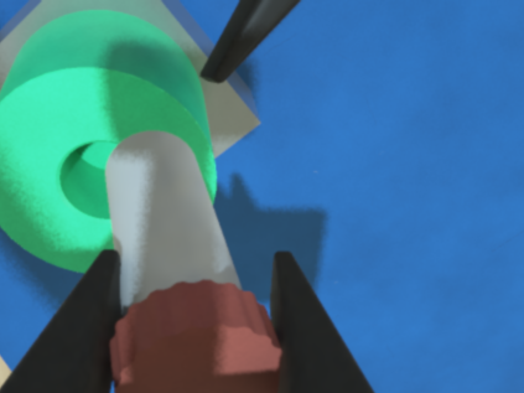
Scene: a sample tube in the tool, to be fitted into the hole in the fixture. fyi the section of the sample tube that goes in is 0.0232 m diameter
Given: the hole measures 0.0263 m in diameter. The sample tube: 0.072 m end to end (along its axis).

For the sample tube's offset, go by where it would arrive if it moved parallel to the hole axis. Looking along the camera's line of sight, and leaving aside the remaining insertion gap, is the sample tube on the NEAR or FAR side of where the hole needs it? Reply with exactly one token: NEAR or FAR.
NEAR
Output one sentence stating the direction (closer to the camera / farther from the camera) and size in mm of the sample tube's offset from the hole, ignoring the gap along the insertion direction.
The sample tube is 18.5 mm closer to the camera.
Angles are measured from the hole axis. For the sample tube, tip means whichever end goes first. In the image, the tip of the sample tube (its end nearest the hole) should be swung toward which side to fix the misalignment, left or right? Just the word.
right
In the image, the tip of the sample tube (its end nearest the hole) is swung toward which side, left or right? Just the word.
left
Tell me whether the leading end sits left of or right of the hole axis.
Right
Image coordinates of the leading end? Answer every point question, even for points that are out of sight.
[151, 171]
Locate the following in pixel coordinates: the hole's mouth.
[104, 184]
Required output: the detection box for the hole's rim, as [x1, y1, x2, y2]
[59, 143, 149, 221]
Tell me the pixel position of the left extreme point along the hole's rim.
[59, 180]
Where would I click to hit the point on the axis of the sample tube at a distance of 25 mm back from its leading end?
[165, 227]
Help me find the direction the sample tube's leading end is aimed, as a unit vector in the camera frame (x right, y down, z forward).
[-0.22, -0.65, 0.73]
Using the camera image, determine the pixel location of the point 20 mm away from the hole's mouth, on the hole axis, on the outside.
[100, 222]
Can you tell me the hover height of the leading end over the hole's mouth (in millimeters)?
23.0 mm
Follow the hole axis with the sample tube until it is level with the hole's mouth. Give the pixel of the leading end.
[151, 130]
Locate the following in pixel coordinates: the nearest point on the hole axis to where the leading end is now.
[100, 228]
